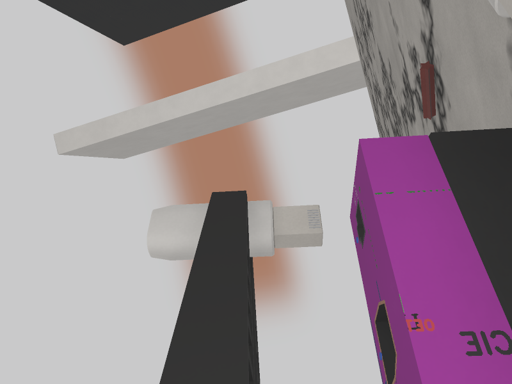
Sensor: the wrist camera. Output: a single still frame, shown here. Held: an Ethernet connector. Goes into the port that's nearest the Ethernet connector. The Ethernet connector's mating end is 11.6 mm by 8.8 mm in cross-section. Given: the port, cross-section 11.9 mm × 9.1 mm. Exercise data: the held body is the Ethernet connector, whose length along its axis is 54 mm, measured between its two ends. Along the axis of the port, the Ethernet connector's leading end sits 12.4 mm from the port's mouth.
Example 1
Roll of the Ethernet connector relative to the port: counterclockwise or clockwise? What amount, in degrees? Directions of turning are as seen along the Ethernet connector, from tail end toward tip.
0°
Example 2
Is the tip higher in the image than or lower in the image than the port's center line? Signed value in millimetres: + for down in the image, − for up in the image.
0.0
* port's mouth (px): [360, 223]
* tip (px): [320, 225]
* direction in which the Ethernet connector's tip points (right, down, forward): [1.00, -0.05, -0.05]
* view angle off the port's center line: 80°
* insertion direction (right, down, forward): [1.00, -0.05, -0.05]
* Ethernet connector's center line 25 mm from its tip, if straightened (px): [242, 228]
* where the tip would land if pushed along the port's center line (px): [360, 223]
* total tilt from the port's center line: 0°
